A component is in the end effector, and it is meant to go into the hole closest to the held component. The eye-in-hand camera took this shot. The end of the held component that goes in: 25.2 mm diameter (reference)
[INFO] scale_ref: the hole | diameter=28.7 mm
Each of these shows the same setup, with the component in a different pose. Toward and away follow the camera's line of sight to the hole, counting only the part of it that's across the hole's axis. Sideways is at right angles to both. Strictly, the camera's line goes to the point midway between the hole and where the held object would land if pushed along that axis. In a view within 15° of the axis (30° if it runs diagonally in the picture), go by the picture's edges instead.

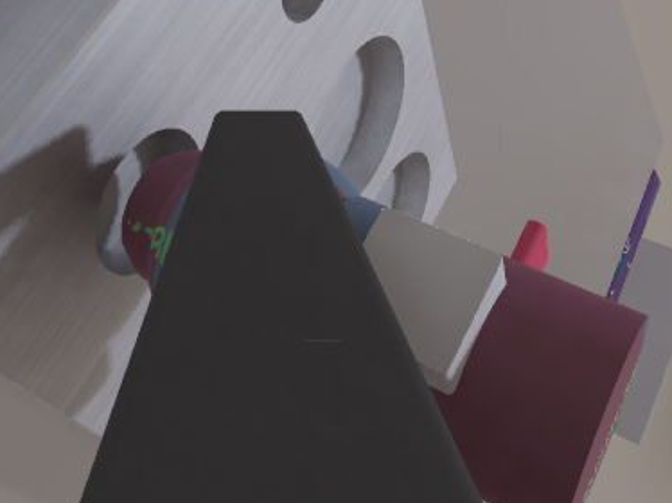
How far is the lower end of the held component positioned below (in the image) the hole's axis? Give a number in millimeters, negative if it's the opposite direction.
0.0

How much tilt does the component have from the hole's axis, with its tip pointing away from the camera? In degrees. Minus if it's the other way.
0

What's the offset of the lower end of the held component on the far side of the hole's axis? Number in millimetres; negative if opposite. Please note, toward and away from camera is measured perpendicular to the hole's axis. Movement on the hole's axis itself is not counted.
0.0
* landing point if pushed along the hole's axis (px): [151, 202]

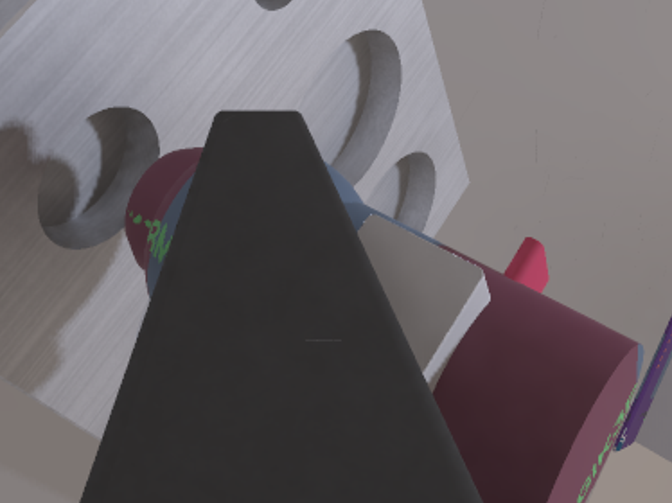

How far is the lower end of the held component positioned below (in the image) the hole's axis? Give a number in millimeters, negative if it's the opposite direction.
-2.8

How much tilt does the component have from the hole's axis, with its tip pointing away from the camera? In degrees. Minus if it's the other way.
0

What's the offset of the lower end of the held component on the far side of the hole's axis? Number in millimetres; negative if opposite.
5.8
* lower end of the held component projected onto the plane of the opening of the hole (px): [127, 176]

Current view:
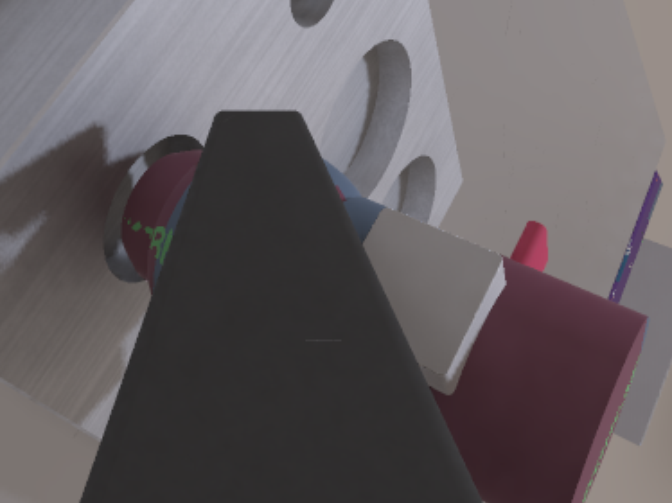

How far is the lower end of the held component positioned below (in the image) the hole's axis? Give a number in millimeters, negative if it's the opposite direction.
-0.4

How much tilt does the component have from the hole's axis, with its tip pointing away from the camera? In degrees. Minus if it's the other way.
0

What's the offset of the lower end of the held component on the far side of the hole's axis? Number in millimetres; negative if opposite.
-0.2
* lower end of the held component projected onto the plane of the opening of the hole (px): [160, 206]

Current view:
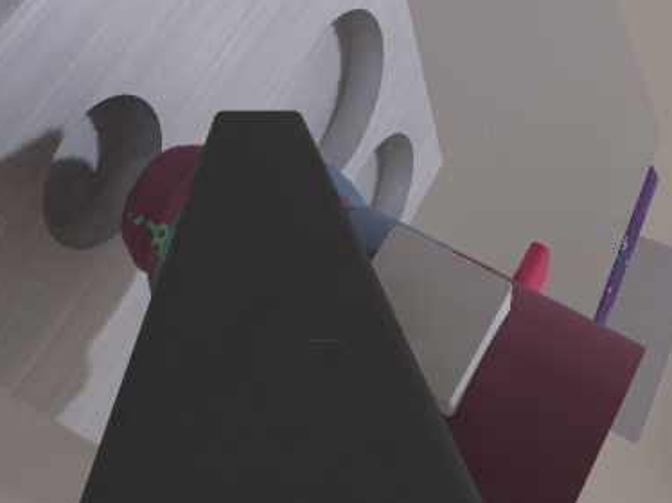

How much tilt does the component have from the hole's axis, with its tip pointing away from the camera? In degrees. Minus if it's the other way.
-3

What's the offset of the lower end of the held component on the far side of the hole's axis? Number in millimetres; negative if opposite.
10.2
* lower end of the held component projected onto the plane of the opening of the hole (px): [138, 186]

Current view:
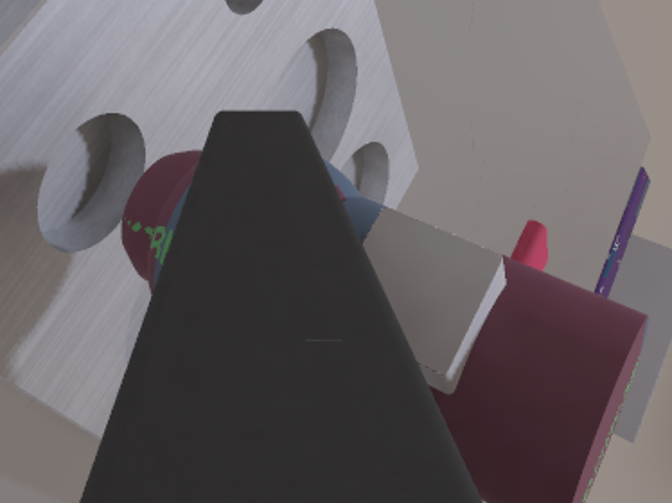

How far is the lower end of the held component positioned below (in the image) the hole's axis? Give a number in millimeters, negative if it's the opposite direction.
-1.6

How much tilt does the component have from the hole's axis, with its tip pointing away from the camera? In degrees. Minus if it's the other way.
0

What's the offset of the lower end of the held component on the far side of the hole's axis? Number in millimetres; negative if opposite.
-1.4
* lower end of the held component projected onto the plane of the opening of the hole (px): [94, 173]

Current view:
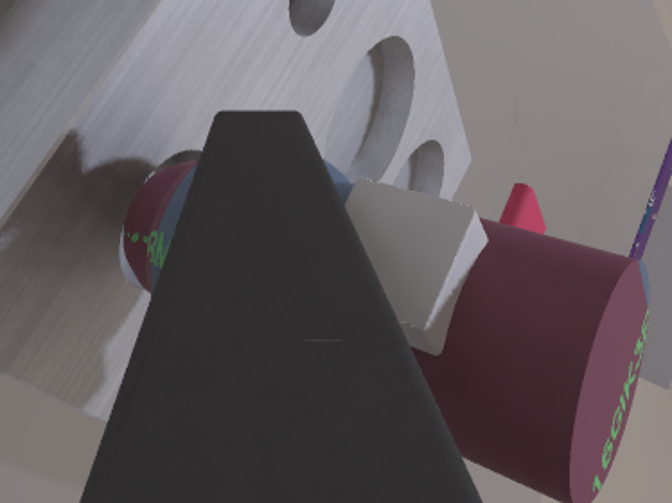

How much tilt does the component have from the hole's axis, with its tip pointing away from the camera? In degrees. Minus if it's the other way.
7

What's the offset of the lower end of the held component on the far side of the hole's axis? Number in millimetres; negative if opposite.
-7.5
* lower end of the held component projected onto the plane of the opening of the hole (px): [149, 215]

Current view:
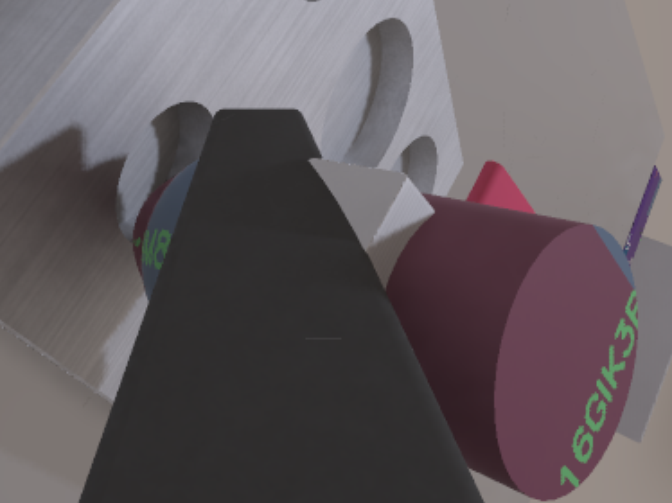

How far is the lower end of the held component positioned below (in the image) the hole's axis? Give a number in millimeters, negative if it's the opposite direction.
9.0

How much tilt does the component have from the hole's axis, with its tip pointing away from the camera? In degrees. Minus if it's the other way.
21

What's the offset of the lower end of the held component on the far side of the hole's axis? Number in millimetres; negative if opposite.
5.5
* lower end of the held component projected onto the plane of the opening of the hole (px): [163, 224]

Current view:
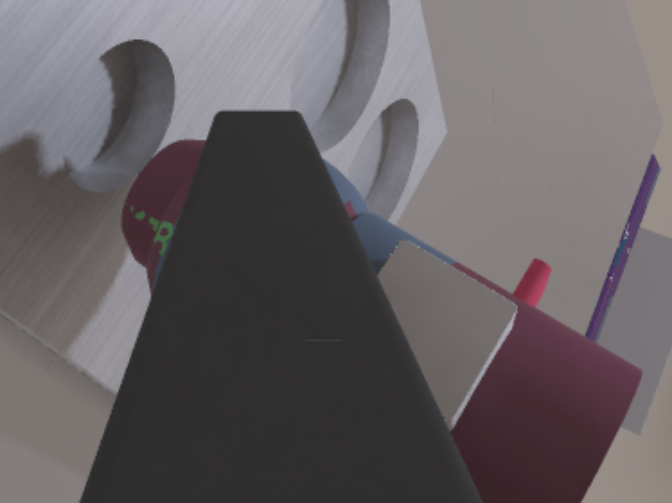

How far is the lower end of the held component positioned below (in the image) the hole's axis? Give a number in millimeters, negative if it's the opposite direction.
9.0

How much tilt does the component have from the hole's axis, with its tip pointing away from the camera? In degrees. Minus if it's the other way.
-6

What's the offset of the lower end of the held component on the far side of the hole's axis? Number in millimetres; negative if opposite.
8.1
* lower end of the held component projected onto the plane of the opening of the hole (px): [125, 173]
